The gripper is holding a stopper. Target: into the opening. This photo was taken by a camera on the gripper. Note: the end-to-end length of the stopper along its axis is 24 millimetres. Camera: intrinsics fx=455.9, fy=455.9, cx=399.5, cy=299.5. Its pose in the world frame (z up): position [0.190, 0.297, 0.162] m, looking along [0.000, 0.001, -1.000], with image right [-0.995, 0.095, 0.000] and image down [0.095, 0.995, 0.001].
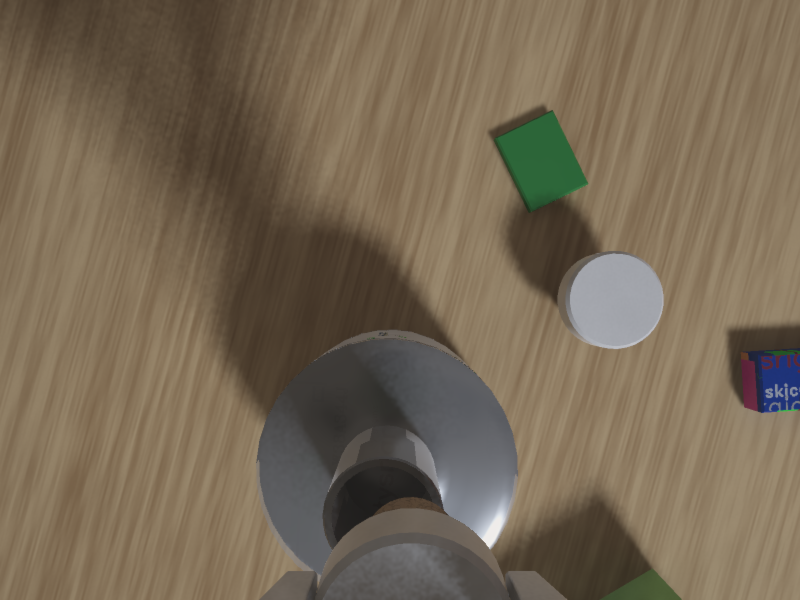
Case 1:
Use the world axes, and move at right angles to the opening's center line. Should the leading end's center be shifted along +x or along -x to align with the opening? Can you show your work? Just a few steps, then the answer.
Move right ≈ -5.6 mm, along [-0.99, 0.11, 0.00]
Move farther from the camera ≈ -1.4 mm, along [0.11, 0.99, 0.00]
x: -5.6 × -0.99 + -1.4 × 0.11 = 5.4 mm
Final answer: +x
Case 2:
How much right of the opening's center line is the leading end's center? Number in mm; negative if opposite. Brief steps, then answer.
Leading end at (411, 543), opening at (383, 518)
Gap along the axis ≈ 7.0 mm
Pushed straight in, it lands at (410, 525)
Its miss has a component of 26.9 px right
Scale that way ≈ 4.77 px/mm
Offset = 26.9 / 4.77 = 5.6 mm
Final answer: 5.6
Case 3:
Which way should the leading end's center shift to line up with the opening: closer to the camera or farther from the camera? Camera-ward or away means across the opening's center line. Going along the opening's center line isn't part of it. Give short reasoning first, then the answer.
Leading end at (411, 543), opening at (383, 518)
Gap along the axis ≈ 7.0 mm
Pushed straight in, it lands at (410, 525)
Its miss has a component of 6.9 px farther from the camera
Scale that way ≈ 4.77 px/mm
Offset = 6.9 / 4.77 = 1.4 mm
Final answer: Closer
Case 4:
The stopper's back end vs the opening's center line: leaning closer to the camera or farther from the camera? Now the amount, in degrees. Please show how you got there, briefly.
If it were straight, the stopper would be seen about 28° from end-on
It's seen about 30° from end-on
Its back end leans 30 - 28 = 2° farther from the camera, so its leading end points closer to the camera
Final answer: Farther, 2°
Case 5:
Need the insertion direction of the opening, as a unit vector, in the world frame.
[0.00, 0.00, -1.00]
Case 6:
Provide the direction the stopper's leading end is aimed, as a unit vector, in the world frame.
[-0.02, -0.04, -1.00]
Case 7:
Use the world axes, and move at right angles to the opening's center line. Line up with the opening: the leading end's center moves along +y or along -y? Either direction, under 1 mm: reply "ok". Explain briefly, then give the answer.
Move right ≈ -5.6 mm, along [-0.99, 0.11, 0.00]
Move farther from the camera ≈ -1.4 mm, along [0.11, 0.99, 0.00]
y: -5.6 × 0.11 + -1.4 × 0.99 = -2.0 mm
Final answer: -y
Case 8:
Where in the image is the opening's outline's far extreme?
(382, 569)
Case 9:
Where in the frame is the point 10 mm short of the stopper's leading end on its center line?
(411, 576)
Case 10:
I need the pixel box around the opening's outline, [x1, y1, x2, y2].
[331, 466, 435, 569]
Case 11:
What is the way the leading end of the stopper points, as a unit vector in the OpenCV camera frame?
[0.02, -0.04, 1.00]
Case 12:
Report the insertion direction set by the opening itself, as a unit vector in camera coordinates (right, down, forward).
[0.00, 0.00, 1.00]
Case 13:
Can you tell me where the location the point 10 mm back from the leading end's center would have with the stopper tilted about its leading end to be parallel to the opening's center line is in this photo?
(412, 574)
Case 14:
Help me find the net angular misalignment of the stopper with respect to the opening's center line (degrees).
2°
